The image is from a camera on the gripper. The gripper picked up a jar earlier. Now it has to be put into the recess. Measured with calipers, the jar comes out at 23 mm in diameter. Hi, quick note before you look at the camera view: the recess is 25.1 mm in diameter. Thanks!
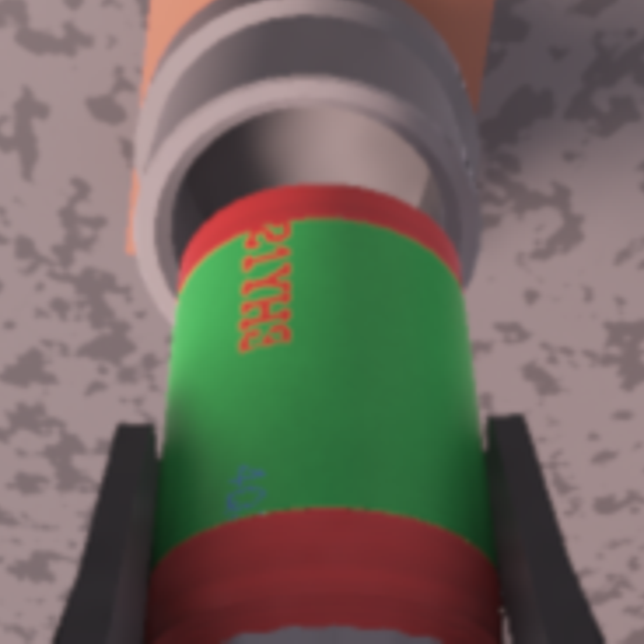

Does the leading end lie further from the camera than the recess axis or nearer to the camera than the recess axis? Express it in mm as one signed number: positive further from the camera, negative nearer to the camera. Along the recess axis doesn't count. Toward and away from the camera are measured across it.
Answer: -2
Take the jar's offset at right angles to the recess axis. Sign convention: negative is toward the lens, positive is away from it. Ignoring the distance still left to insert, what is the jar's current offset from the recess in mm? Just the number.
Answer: -2
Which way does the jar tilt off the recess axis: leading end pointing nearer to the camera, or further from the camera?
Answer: Nearer
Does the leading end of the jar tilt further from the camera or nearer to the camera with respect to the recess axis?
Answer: Nearer
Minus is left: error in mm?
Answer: 1 mm
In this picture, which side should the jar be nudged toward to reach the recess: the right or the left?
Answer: It should be nudged toward the left.
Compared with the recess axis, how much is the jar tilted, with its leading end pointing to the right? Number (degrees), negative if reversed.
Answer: 1
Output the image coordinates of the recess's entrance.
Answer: (307, 237)
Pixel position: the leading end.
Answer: (320, 270)
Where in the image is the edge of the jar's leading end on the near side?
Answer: (318, 185)
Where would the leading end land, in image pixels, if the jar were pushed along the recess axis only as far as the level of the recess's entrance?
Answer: (319, 220)
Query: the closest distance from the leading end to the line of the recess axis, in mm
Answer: 2
